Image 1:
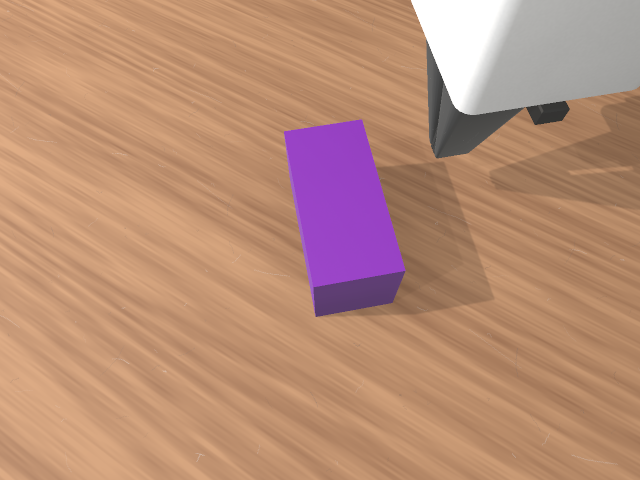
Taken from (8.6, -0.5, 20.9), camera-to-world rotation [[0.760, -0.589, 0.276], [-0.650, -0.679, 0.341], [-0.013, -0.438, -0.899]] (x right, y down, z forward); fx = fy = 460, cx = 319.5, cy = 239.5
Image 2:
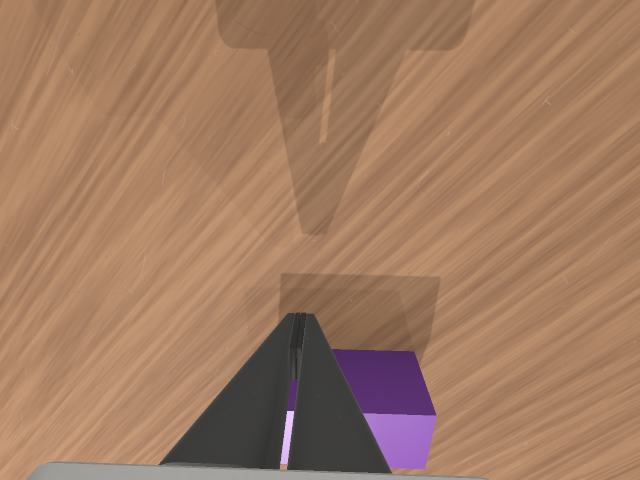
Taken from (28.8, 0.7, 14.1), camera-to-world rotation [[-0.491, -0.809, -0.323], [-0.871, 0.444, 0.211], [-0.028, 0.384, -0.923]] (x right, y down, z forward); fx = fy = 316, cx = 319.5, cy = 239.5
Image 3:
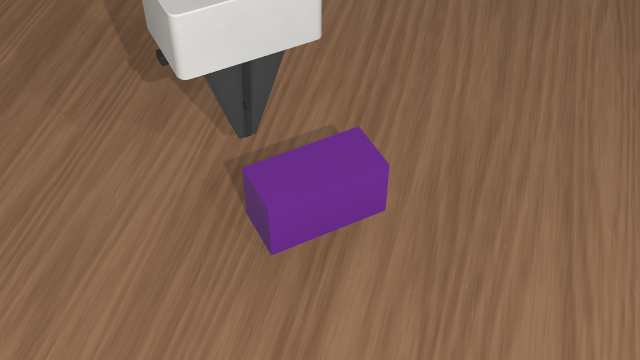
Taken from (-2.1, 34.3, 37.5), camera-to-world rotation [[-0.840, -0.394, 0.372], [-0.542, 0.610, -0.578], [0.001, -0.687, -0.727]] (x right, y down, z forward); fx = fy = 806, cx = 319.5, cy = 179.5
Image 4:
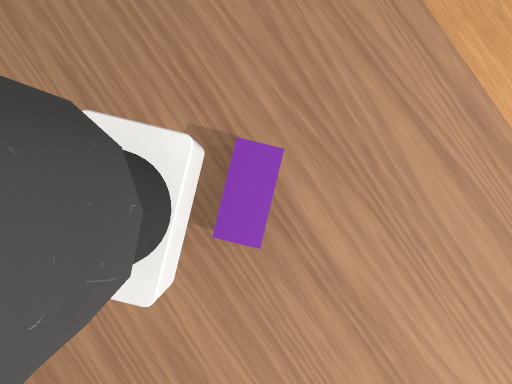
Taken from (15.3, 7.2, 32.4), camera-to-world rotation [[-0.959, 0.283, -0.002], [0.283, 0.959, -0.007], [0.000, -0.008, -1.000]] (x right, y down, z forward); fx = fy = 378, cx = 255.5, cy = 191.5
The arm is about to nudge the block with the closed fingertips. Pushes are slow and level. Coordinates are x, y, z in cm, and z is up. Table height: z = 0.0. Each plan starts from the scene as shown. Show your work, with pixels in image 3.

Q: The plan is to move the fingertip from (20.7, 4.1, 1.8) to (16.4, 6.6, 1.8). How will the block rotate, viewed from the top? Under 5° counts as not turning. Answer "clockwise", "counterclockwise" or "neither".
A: Center of mass: (315, 189)
Path: (276, 134) to (310, 184)
The line of the push goes through the center of mass.
That leaves almost no lever to turn it.
Answer: neither

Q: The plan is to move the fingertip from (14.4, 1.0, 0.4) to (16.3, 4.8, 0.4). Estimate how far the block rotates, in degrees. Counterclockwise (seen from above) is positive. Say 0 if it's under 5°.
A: Center of mass: (315, 189)
Path: (383, 158) to (327, 182)
Looking along the push, its line passes 1.4 cm right of the center of mass.
Pushing on the right turns it counterclockwise.
Answer: 8

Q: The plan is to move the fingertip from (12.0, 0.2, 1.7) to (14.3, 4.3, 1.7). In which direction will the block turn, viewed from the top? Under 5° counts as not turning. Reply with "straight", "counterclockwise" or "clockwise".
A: Center of mass: (315, 189)
Path: (424, 152) to (360, 176)
The line of the push goes through the center of mass.
That leaves almost no lever to turn it.
Answer: straight

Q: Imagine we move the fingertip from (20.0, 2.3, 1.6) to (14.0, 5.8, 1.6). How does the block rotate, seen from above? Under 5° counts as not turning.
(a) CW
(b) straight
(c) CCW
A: Center of mass: (315, 189)
Path: (300, 125) to (351, 194)
Looking along the push, its line passes 1.9 cm left of the center of mass.
Pushing on the left turns it clockwise.
Answer: a

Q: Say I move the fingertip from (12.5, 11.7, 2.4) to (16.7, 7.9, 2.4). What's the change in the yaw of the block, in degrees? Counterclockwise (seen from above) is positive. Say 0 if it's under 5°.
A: Center of mass: (315, 189)
Path: (318, 262) to (294, 188)
Looking along the push, its line passes 1.3 cm left of the center of mass.
Pushing on the left turns it clockwise.
Answer: -29
